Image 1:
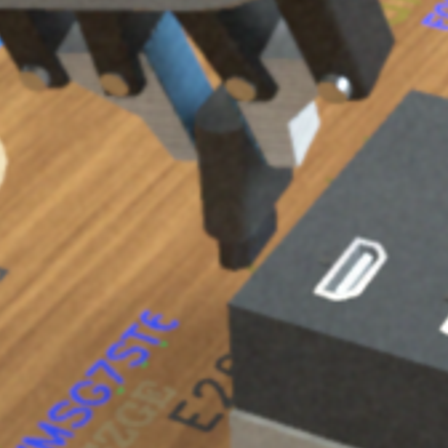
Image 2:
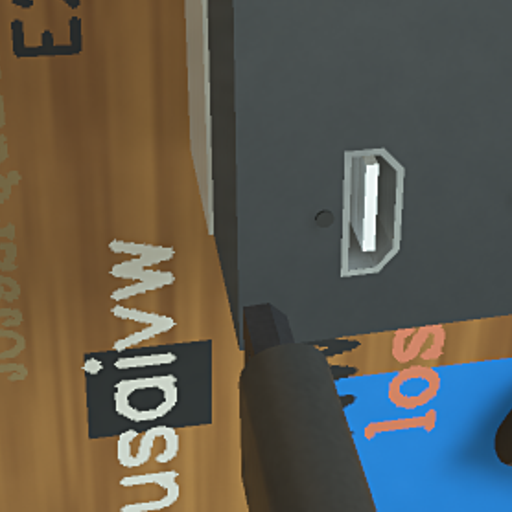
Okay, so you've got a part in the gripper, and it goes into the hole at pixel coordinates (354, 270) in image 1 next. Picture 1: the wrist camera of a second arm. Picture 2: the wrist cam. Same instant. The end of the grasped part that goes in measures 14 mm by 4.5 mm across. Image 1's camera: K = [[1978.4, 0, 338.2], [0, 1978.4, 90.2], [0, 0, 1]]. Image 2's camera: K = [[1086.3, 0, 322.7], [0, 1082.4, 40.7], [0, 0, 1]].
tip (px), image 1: [252, 246]
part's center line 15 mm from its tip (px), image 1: [247, 174]
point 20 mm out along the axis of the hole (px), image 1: [352, 171]
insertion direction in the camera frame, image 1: [0.01, 0.84, 0.54]
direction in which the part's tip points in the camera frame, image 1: [0.03, 0.80, 0.60]
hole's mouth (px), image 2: [372, 212]
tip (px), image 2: [265, 352]
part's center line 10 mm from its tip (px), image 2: [284, 427]
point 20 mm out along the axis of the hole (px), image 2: [427, 331]
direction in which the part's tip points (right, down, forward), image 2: [-0.24, -0.48, 0.85]
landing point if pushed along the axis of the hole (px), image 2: [252, 305]
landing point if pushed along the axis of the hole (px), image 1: [253, 284]

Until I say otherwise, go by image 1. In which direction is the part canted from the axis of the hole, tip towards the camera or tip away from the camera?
away

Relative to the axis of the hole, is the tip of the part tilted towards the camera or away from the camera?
away

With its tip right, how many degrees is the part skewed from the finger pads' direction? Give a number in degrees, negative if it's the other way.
-13.7

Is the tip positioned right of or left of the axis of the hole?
left

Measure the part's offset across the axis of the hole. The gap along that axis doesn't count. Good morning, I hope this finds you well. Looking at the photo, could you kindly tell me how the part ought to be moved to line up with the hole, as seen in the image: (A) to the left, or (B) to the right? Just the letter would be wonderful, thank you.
B

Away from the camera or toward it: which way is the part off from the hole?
toward

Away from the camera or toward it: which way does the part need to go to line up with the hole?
away

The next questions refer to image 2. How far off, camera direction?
6.3 mm too far from the camera.
